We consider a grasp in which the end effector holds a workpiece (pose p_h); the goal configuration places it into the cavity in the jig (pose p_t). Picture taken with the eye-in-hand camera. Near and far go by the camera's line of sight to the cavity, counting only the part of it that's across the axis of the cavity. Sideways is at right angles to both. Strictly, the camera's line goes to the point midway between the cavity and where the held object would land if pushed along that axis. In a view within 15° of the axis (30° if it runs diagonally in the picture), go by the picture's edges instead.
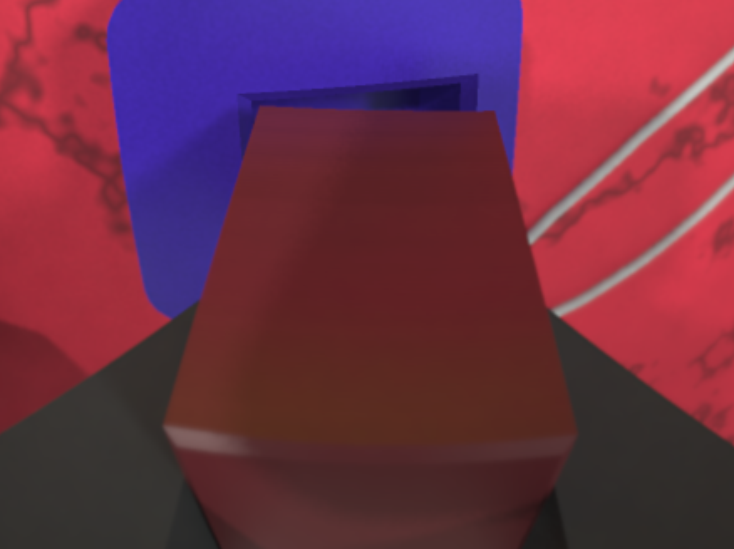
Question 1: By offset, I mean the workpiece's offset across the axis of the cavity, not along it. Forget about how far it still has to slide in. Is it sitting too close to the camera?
Yes

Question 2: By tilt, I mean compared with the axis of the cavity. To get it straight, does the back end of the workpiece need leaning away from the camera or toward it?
Toward the camera

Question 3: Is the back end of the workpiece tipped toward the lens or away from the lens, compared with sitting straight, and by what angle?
Away from the lens, 3°

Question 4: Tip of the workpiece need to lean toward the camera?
No

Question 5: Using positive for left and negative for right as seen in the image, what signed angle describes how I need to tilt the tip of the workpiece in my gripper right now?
17°

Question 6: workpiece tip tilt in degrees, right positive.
17

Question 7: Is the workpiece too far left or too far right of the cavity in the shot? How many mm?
Right, 1.2 mm
